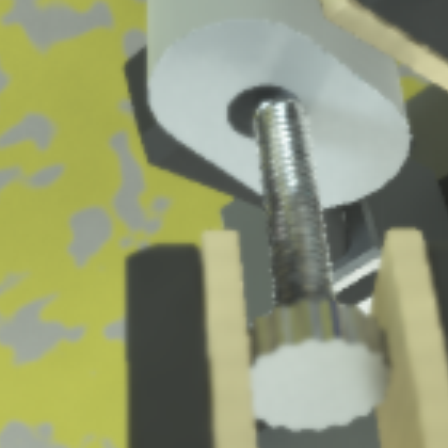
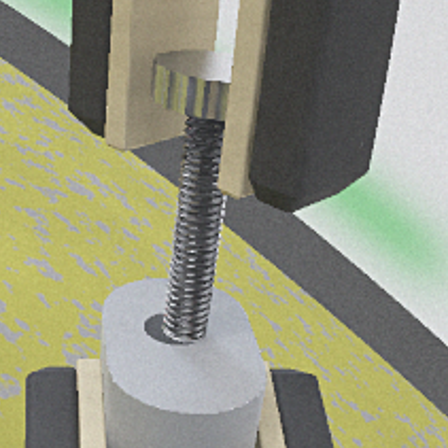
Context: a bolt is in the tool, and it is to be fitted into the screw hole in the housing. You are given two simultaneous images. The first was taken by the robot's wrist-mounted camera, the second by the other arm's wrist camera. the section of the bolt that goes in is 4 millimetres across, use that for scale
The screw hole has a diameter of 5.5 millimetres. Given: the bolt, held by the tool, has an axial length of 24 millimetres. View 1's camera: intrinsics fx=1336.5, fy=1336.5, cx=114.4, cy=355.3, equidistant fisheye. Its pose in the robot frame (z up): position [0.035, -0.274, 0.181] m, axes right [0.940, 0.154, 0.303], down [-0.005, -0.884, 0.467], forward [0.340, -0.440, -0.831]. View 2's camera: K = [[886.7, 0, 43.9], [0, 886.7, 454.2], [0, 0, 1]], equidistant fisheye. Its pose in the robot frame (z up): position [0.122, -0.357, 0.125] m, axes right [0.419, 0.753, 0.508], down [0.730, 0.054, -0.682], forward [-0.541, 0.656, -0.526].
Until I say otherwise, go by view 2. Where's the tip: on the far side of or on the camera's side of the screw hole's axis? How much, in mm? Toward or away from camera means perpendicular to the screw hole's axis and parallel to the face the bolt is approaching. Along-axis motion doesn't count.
Camera's side, 0.8 mm
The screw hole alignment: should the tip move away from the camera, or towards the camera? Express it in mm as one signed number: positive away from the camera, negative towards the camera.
0.8
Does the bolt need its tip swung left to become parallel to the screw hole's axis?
No
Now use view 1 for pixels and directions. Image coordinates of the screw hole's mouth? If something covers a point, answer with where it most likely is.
[264, 113]
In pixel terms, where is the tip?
[280, 116]
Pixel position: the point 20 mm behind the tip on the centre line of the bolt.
[309, 335]
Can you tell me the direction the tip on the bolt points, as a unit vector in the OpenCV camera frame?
[-0.01, -0.80, 0.60]
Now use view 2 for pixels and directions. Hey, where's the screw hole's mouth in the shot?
[174, 328]
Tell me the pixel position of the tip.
[184, 332]
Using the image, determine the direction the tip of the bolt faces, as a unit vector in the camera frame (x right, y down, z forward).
[-0.03, 0.76, 0.64]
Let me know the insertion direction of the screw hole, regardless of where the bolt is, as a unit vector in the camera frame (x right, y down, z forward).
[0.00, 0.77, 0.64]
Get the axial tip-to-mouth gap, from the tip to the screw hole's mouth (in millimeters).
0.2 mm
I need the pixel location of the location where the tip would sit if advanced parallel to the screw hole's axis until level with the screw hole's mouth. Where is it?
[184, 333]
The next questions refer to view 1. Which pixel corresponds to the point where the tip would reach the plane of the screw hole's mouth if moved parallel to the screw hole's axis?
[280, 114]
